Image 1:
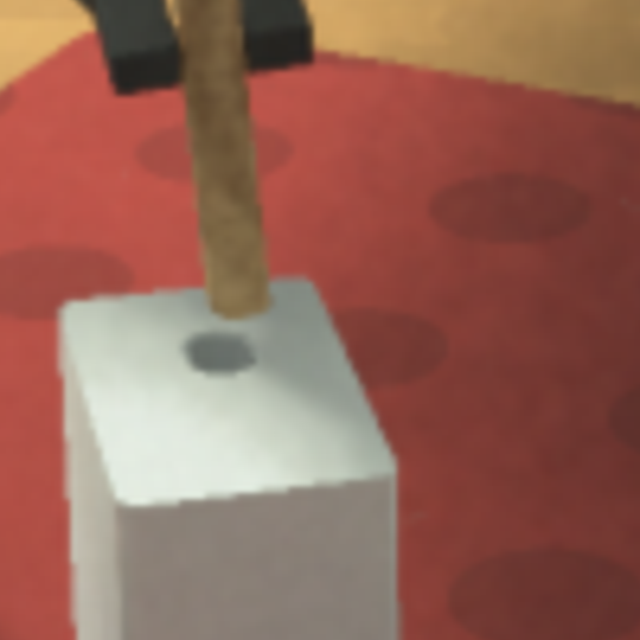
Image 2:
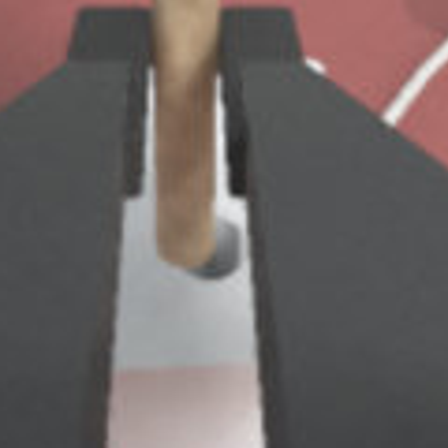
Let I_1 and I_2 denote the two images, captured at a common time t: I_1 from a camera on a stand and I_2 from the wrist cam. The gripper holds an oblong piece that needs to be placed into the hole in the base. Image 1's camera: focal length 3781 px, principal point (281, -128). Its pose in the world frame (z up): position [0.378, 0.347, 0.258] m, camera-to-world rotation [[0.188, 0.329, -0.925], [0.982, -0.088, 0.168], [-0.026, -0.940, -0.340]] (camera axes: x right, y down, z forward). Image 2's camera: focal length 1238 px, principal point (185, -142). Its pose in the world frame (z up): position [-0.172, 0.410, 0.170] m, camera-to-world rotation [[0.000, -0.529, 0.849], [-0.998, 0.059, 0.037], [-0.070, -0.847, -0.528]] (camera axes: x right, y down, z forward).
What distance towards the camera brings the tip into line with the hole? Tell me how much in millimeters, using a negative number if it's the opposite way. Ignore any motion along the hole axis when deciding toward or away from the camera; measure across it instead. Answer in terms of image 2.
-3
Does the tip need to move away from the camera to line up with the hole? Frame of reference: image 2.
yes
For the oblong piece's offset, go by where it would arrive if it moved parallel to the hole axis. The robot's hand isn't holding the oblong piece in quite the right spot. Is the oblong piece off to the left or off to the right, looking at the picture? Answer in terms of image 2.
It's off to the left.
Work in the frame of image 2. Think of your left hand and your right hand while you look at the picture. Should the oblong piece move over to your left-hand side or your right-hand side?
It should move over to the right-hand side.
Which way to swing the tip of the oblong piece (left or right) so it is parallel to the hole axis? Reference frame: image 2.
right
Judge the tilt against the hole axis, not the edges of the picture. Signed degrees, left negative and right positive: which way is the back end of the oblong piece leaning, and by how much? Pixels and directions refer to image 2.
+4°
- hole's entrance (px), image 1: (220, 352)
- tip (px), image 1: (238, 299)
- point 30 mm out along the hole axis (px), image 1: (213, 139)
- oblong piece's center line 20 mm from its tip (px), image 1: (223, 159)
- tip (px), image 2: (185, 235)
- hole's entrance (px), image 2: (210, 244)
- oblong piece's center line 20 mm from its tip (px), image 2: (185, 126)
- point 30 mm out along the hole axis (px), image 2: (196, 81)
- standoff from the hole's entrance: 6 mm
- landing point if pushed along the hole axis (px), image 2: (187, 263)
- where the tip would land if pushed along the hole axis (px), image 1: (240, 338)
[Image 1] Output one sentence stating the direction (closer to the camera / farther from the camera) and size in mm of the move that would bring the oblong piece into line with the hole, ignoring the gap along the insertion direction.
Move it 4 mm closer to the camera.
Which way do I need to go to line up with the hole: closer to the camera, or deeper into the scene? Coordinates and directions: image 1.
Closer to the camera.
